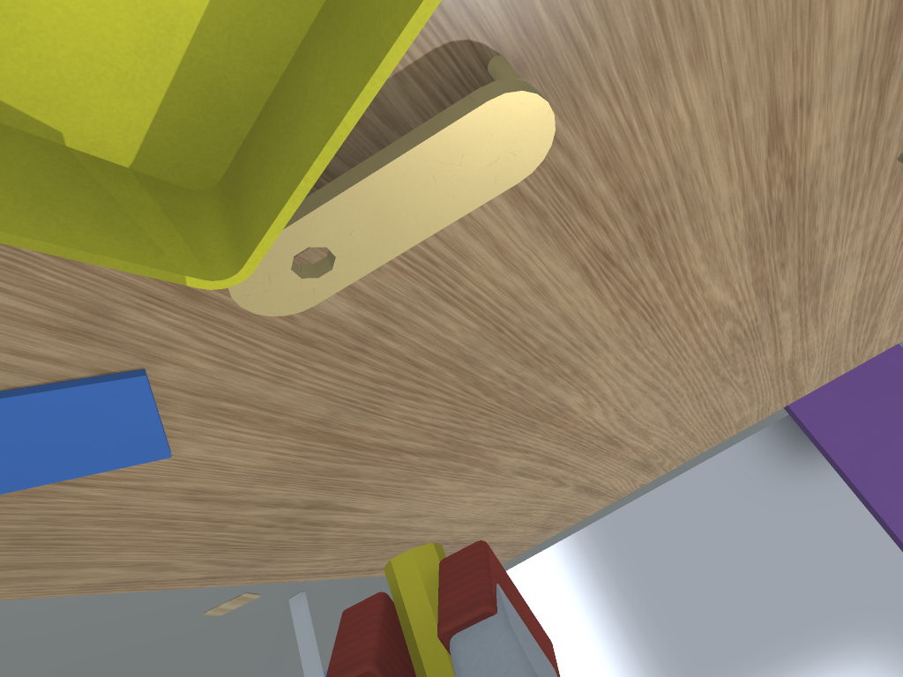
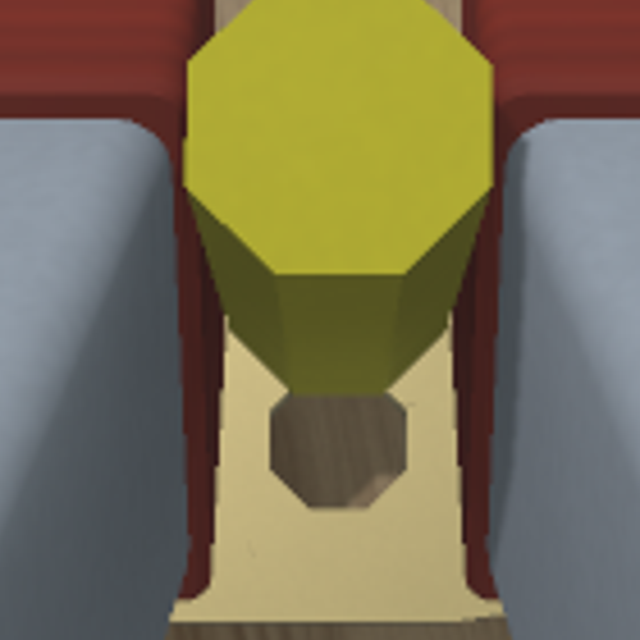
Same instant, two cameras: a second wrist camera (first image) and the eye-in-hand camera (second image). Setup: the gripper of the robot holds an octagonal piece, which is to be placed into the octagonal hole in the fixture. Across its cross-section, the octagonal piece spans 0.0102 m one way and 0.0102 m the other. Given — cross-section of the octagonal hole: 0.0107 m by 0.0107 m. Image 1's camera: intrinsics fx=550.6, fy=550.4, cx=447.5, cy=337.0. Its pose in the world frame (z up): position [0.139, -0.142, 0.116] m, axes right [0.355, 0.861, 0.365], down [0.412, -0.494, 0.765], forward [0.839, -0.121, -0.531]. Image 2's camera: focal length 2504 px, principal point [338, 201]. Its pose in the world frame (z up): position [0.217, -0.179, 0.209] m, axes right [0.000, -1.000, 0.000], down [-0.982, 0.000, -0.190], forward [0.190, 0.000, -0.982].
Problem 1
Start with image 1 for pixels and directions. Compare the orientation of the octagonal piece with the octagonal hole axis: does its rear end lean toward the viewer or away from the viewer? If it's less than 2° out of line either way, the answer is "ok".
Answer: ok

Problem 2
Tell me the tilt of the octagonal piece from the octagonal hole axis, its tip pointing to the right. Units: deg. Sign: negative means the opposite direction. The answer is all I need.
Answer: 0

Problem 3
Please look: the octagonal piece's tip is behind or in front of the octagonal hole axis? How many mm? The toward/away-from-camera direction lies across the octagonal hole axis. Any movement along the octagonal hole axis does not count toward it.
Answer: 0 mm
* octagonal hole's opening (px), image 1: [313, 263]
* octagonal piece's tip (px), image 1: [412, 556]
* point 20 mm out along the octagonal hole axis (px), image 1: [333, 322]
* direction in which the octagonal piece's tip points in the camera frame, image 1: [-0.36, -0.76, 0.53]
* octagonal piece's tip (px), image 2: [337, 287]
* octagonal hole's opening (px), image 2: [337, 439]
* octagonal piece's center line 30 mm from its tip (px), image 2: [338, 159]
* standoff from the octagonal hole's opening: 76 mm
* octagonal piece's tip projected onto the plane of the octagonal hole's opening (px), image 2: [338, 440]
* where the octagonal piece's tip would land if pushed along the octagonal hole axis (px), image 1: [313, 263]
